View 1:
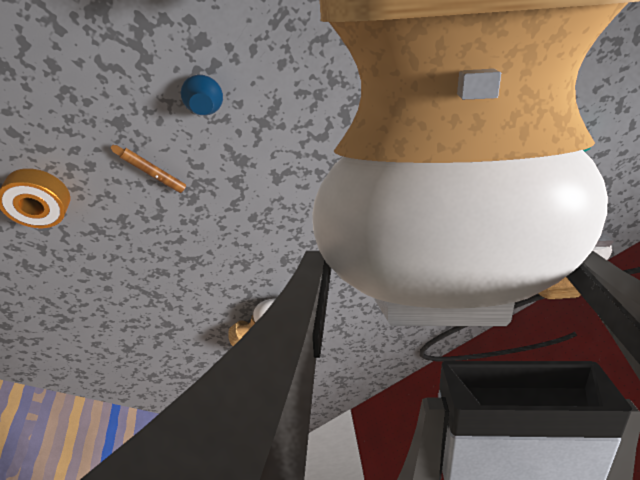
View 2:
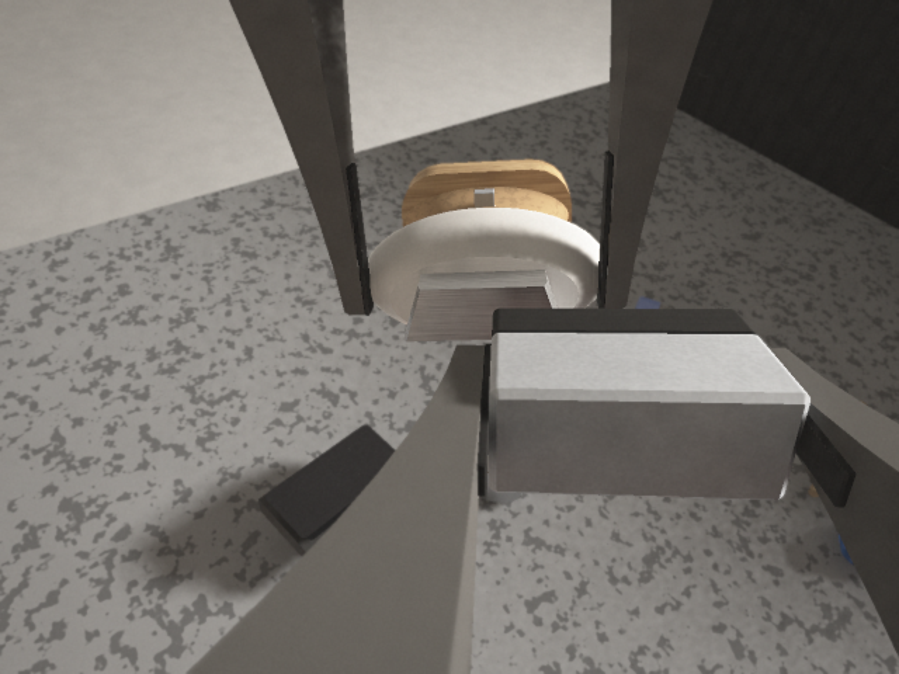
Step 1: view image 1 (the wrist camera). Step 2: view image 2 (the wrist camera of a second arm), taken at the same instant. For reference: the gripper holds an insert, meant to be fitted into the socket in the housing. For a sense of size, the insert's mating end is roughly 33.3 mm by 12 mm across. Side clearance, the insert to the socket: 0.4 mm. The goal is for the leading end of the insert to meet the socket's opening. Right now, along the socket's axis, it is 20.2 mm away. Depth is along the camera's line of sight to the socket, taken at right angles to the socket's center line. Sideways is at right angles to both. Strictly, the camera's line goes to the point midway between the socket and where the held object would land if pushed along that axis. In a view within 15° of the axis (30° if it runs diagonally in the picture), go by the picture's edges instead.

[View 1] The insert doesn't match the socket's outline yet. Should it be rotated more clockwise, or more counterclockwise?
It should be rotated more counterclockwise.
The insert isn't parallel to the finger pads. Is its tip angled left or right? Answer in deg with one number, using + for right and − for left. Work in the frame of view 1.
+1
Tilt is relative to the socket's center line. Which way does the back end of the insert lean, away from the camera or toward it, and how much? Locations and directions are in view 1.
Toward the camera, 4 degrees.
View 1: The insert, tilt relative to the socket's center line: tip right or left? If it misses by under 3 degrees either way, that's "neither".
neither
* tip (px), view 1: (443, 309)
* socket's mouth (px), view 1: (529, 384)
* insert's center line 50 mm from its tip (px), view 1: (467, 67)
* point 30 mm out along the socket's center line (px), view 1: (554, 273)
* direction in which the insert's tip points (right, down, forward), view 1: [0.07, 0.86, 0.51]
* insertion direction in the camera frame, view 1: [0.05, 0.89, 0.45]
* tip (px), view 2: (482, 314)
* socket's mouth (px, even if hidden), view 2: (609, 354)
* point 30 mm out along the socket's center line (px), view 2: (587, 289)
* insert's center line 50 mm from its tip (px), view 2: (485, 229)
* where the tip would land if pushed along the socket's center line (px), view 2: (478, 362)
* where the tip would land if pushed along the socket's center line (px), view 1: (436, 378)
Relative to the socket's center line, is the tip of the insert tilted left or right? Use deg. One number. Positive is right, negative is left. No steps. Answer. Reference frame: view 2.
0
